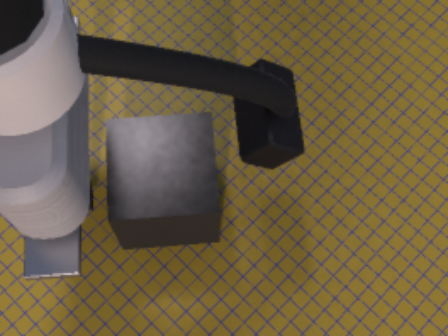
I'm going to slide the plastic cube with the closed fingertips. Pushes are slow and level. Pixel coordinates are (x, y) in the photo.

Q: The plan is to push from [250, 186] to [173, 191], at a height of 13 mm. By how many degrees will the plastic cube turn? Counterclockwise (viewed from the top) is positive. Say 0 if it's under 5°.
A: 0
